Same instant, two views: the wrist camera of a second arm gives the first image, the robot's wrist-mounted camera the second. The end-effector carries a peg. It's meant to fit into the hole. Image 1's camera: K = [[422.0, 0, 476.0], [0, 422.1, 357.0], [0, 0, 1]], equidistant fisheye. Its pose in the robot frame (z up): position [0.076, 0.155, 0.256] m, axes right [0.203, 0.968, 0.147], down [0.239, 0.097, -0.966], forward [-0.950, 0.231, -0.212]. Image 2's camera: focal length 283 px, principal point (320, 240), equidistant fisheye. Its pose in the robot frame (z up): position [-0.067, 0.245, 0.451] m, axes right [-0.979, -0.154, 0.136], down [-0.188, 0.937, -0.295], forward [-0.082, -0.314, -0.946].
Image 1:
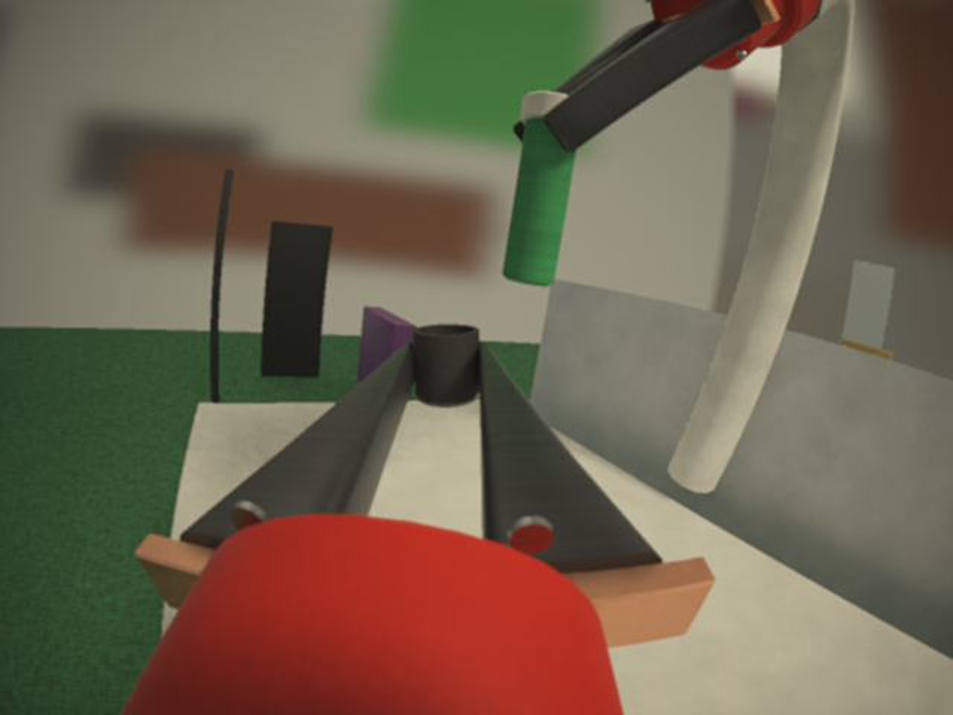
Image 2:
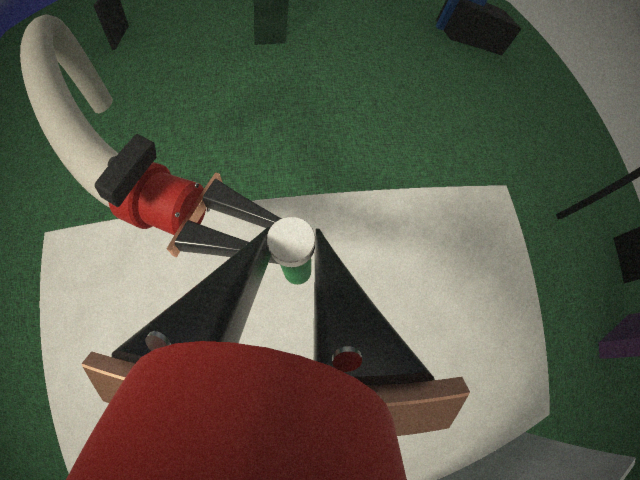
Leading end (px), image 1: (527, 281)
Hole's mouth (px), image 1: (445, 329)
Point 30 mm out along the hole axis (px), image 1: (445, 244)
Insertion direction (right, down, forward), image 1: [0.00, 0.97, 0.24]
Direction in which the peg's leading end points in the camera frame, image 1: [-0.14, 0.93, 0.32]
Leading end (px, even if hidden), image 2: (297, 271)
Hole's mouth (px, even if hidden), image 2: (300, 243)
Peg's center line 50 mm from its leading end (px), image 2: (293, 250)
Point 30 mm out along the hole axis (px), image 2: (304, 225)
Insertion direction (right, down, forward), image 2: [-0.16, 0.43, 0.89]
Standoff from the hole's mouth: 17 mm
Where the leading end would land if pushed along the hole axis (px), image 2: (295, 278)
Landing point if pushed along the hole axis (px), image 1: (526, 326)
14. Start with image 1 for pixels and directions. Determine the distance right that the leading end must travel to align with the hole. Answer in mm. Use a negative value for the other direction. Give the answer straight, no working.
-29
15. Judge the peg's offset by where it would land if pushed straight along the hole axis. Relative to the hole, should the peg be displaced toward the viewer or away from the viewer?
Toward the viewer
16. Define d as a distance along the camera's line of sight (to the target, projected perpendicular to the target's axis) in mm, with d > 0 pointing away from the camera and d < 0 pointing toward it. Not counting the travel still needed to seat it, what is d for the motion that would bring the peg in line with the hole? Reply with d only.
-8
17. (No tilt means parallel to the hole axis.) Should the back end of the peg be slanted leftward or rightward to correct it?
It should be slanted leftward.
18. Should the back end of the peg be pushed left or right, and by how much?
Left, 8°
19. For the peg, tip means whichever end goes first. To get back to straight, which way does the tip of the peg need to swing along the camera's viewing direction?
Toward the camera
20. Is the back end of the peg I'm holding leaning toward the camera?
Yes.
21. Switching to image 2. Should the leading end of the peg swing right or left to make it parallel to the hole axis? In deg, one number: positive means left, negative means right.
6
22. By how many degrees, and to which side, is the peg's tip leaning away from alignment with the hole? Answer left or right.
6 degrees, right
